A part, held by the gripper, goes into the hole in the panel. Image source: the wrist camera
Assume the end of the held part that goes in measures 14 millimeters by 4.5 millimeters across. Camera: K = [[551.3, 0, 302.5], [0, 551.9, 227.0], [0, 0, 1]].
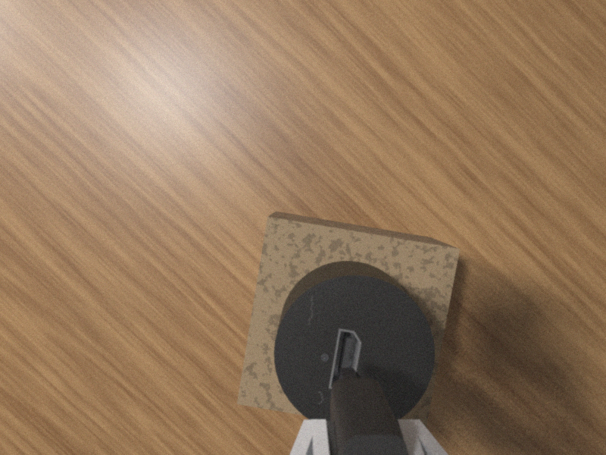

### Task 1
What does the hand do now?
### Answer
Tilt the part's rear end 2 degrees left, pivoting on its tip. Twist it 9 degrees clockwise, as seen from its rear end. Move the part 1 mm right and 2 mm towards the camera. Then push it straight in.
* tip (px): [350, 399]
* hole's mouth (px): [345, 360]
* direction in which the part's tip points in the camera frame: [-0.02, -0.08, 1.00]
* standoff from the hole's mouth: 21 mm
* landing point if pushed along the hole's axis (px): [344, 368]
